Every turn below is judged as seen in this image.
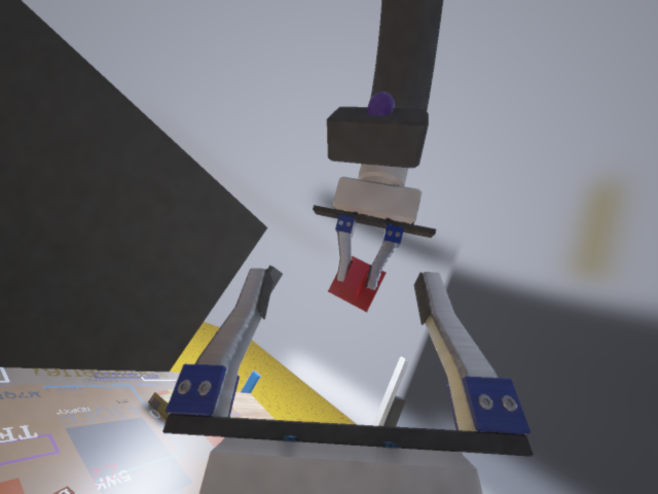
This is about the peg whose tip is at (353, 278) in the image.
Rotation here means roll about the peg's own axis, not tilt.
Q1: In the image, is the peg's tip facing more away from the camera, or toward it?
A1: Toward

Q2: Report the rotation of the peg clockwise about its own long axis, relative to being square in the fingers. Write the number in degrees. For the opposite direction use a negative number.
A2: 13
